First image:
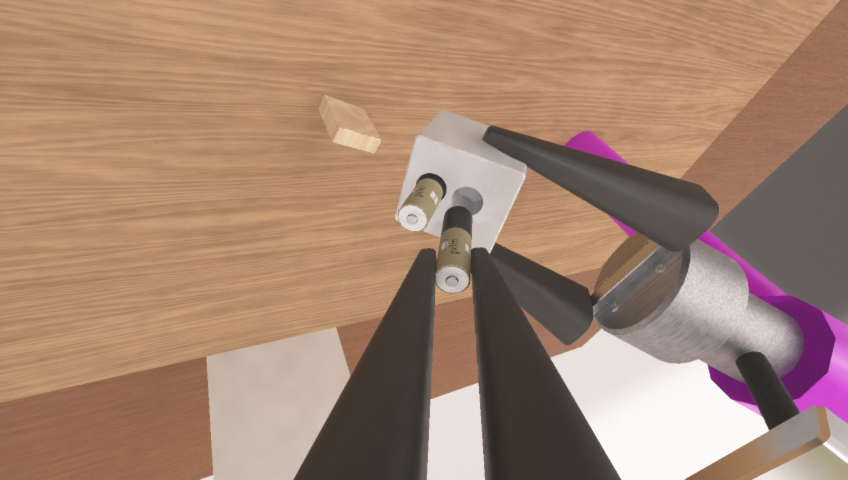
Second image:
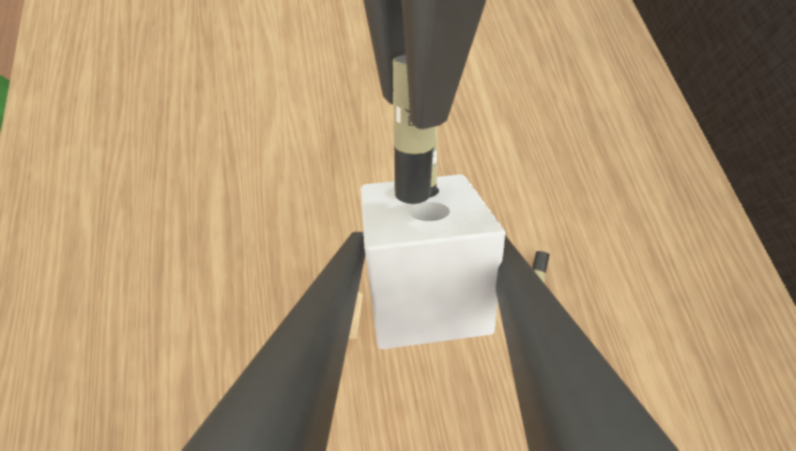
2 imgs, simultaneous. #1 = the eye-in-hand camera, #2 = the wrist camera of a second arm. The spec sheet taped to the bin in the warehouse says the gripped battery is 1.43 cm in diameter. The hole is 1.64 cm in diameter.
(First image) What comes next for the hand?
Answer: Swing the gripped battery's tail end 7.9° to the left and 2.5° away from the viewer, pivoting on its leading end. Shift the gripped battery 1.1 mm to the right and 6.5 mm toward the viewer. Then push it straight in.
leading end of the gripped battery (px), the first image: (458, 218)
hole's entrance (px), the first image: (467, 201)
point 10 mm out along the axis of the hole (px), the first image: (463, 210)
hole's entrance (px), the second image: (429, 211)
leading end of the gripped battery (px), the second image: (412, 194)
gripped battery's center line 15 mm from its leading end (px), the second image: (413, 160)
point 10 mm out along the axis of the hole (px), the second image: (429, 188)
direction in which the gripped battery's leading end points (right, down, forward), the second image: [0.00, 0.79, 0.62]
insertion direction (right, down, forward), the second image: [0.06, 0.86, 0.51]
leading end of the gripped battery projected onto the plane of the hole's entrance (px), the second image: (413, 211)
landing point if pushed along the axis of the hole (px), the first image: (460, 211)
